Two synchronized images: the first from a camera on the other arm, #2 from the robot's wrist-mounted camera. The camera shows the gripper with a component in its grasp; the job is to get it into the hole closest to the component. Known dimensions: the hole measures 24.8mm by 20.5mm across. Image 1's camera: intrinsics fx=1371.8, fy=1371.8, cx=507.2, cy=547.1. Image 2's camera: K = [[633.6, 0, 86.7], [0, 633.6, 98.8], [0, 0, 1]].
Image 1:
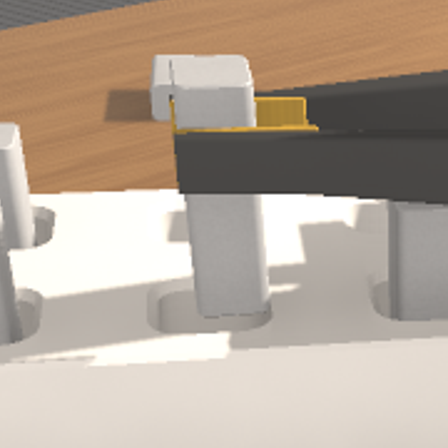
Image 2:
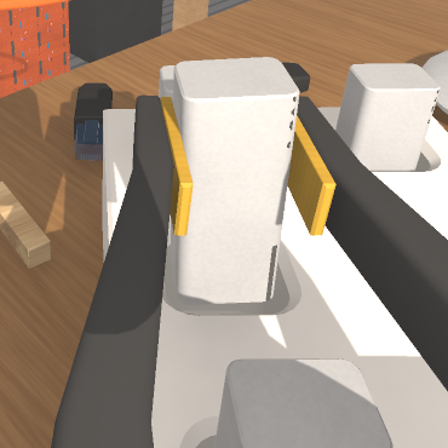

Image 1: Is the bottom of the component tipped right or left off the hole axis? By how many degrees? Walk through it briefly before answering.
Bottom at (231, 296)
30 mm back along its center line: (217, 150)
If it were straight, that would be at (219, 148)
The difference has a component of 2.2 px left
At about 5.38 px/mm, that's 2.2 / 5.38 = 0.4 mm
Its top leans asin(0.4 / 30) = 1° that way, so its bottom points right
So: right, 1°
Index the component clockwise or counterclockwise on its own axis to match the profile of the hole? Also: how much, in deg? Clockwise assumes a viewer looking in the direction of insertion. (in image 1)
clockwise, 1°
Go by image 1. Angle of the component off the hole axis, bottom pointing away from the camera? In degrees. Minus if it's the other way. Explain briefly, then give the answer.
If it were straight, the component would be seen about 67° from end-on
It's seen about 65° from end-on
Its top leans 67 - 65 = 2° toward the camera, so its bottom points away from the camera
So: 2
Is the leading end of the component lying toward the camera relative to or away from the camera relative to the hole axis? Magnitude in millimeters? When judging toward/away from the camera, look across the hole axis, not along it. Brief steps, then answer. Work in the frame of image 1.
Image 1: bottom at (231, 296), hole at (209, 303)
Image 2: bottom at (219, 277), hole at (224, 268)
Let g be the gap along the axis, d the offset away from image 1's camera, and s the offset to the right in image 1
s ≈ 4.7 mm
In image 1 it looks 1.3 mm out along the axis: 0.92 g + 0.39 d = 1.3
In image 2 it looks -0.6 mm across the axis (right is positive): 0.96 d + 0.27 s = -0.6
Solving: g = 2.2 mm, d = -1.9 mm
So: toward, 1.9 mm
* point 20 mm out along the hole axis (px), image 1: (200, 208)
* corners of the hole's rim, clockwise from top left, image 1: (156, 282), (256, 277), (264, 325), (157, 332)
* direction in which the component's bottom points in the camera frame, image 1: [-0.03, 0.81, 0.58]
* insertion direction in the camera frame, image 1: [-0.03, 0.84, 0.55]
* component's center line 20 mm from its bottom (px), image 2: (225, 197)
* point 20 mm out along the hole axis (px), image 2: (234, 192)
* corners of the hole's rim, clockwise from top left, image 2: (159, 235), (271, 234), (298, 306), (169, 307)
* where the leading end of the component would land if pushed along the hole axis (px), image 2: (218, 285)
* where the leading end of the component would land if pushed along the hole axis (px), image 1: (232, 306)
